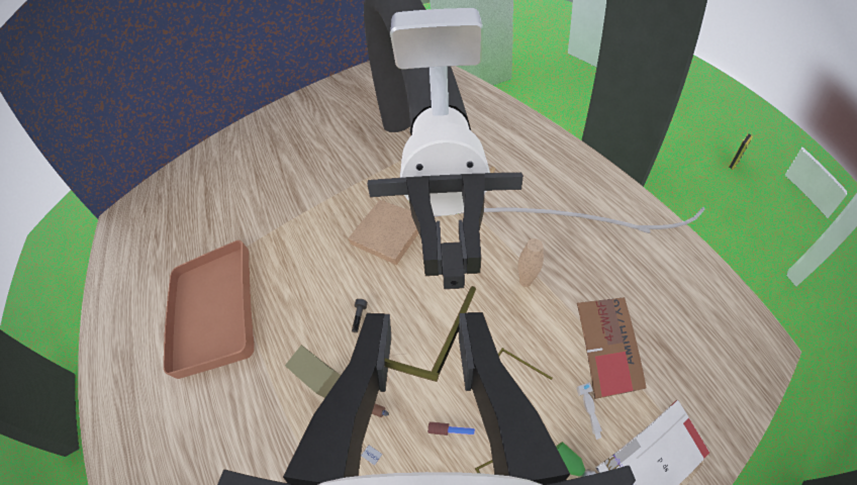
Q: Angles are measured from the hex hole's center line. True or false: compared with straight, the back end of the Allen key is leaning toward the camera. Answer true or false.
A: true

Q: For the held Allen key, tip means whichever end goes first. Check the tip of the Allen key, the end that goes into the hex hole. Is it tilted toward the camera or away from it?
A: Away from it

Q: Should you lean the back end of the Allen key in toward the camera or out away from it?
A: away

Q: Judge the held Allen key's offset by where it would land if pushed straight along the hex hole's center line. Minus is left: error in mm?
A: 9.0 mm

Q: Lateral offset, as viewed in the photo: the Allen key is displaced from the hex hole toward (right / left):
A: Right

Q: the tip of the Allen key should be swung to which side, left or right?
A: left
